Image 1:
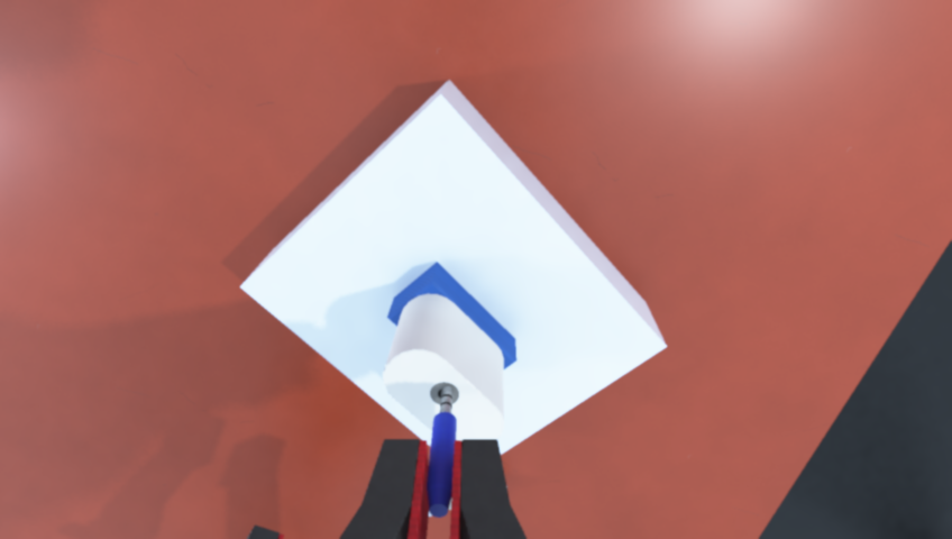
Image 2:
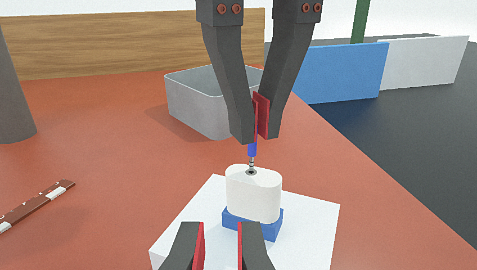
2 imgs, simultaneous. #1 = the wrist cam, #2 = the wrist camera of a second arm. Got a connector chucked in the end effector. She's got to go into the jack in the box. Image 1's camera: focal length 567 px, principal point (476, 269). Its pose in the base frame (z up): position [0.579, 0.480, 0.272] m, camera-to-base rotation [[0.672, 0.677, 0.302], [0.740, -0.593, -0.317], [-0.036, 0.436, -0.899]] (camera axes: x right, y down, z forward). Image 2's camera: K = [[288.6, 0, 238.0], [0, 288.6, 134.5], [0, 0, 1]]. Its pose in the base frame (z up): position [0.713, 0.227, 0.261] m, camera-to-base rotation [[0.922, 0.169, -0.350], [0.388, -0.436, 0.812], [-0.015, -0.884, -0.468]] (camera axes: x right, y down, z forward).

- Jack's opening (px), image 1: (444, 394)
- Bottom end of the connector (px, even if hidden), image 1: (447, 389)
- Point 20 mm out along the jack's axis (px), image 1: (438, 440)
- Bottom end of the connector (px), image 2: (251, 170)
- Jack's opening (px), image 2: (251, 172)
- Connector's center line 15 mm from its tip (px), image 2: (251, 153)
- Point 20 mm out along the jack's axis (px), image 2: (251, 149)
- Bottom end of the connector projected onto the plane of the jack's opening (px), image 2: (251, 170)
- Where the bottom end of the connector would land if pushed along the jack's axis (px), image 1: (447, 389)
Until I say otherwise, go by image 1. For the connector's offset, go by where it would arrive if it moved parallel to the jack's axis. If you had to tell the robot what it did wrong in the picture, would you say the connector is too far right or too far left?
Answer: I'd say it's too far right.
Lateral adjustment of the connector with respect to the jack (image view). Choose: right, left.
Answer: Left
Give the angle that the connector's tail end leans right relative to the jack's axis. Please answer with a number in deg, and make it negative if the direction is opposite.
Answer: +2
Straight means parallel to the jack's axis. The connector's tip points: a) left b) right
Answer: a
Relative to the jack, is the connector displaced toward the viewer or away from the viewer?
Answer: Toward the viewer
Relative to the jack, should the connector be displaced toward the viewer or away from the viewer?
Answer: Away from the viewer
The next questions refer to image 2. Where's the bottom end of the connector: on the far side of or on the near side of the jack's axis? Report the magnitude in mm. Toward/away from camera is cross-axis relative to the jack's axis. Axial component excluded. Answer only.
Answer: Far side, 2.0 mm
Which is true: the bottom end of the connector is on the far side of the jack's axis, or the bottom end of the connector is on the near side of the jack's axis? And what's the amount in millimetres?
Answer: Far side, 2.0 mm
